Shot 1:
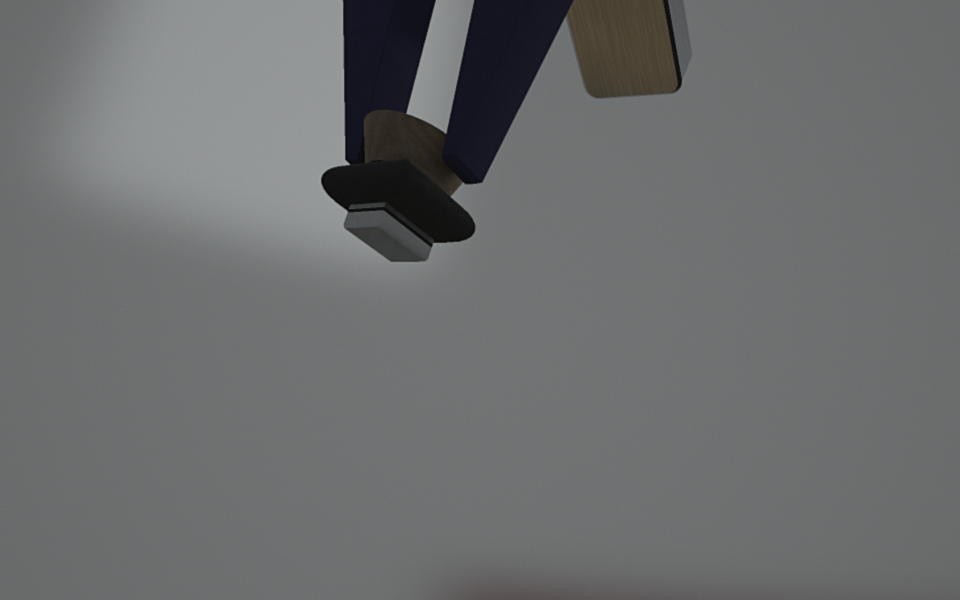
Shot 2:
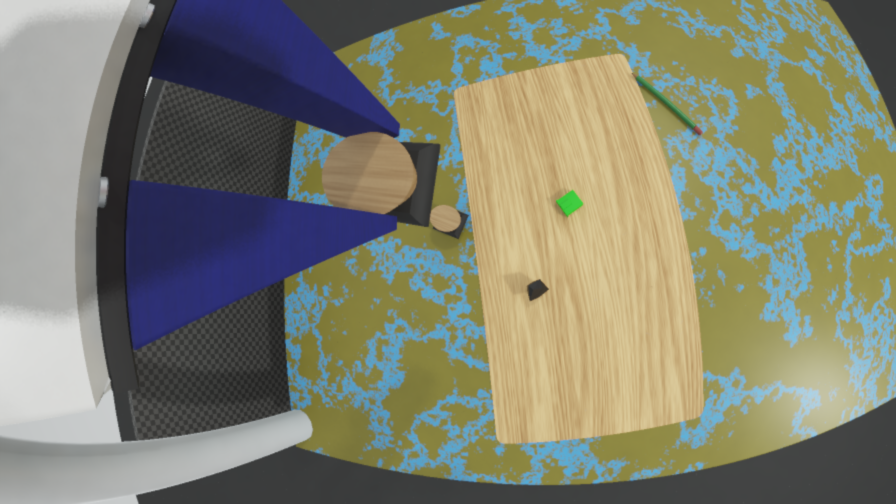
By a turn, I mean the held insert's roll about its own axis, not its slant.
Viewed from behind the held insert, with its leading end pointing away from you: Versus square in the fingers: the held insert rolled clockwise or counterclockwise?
clockwise
